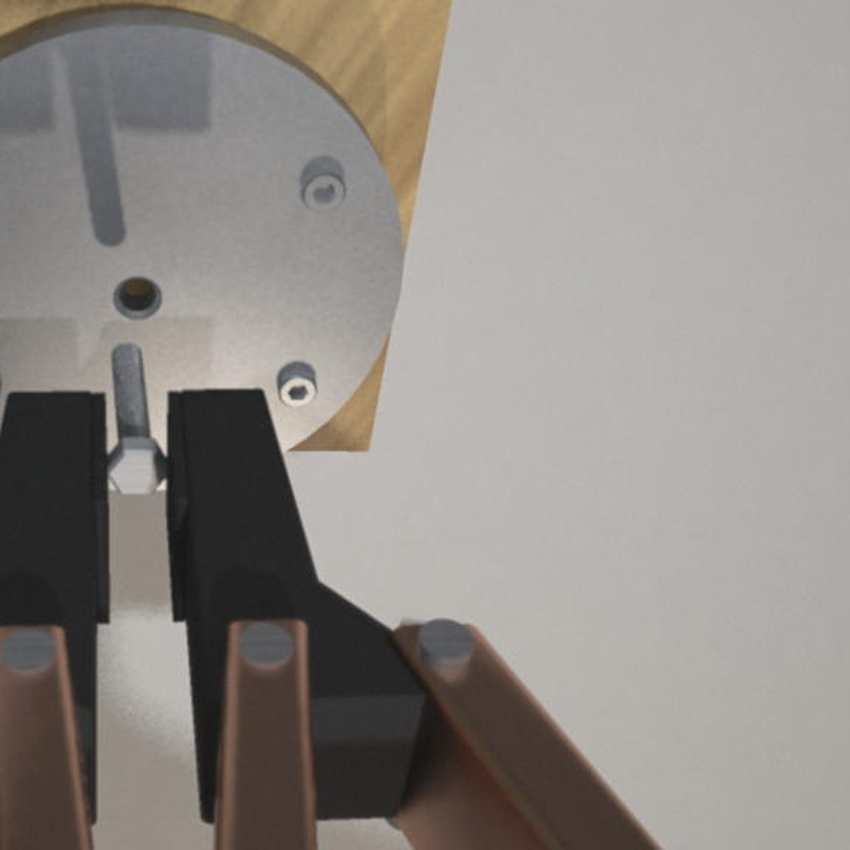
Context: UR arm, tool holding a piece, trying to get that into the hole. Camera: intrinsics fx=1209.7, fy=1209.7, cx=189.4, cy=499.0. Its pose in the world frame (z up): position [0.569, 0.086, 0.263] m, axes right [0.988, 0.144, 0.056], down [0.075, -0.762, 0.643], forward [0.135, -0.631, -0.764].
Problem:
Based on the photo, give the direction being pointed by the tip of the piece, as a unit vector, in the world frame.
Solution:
[-0.04, -0.01, -1.00]
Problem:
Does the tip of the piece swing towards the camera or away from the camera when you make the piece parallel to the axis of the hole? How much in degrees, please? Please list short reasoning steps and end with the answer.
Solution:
Tip at (126, 354)
20 mm back along its center line: (135, 452)
If it were straight, that would be at (129, 452)
The difference has a component of 0.2 px towards the camera
At about 7.03 px/mm, that's 0.2 / 7.03 = 0.0 mm
Its rear end leans asin(0.0 / 20) = 0° that way
=> 0°
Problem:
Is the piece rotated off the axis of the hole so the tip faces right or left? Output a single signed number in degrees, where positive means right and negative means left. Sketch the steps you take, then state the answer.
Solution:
Tip at (126, 354)
20 mm back along its center line: (135, 452)
If it were straight, that would be at (129, 452)
The difference has a component of 6.4 px right
At about 8.9 px/mm, that's 6.4 / 8.9 = 0.7 mm
Its rear end leans asin(0.7 / 20) = 2° that way, so its tip points left
=> -2
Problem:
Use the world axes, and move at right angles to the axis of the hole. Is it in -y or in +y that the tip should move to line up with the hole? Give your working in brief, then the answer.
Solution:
Move right ≈ 1.7 mm, along [0.99, 0.14, 0.00]
Move away from the camera ≈ -2.0 mm, along [0.14, -0.99, 0.00]
y: 1.7 × 0.14 + -2.0 × -0.99 = 2.2 mm
=> +y
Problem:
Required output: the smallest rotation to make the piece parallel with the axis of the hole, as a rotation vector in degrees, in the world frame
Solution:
[0, -2, 0]
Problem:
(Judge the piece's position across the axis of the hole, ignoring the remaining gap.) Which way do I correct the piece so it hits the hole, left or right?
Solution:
right
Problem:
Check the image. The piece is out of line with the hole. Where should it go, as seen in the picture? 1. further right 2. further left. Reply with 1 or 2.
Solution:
1
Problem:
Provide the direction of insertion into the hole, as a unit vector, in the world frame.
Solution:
[0.00, 0.00, -1.00]
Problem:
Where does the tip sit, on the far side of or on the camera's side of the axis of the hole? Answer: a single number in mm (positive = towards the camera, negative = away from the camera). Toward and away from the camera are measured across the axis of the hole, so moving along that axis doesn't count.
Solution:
-2.0
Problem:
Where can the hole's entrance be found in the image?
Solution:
(137, 298)
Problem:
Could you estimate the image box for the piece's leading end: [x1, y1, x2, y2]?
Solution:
[111, 341, 141, 367]
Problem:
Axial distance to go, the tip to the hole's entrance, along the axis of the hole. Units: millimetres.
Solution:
10.1 mm
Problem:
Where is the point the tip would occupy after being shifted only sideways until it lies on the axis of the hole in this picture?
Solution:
(139, 340)
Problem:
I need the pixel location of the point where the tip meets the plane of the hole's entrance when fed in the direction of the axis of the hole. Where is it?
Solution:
(125, 312)
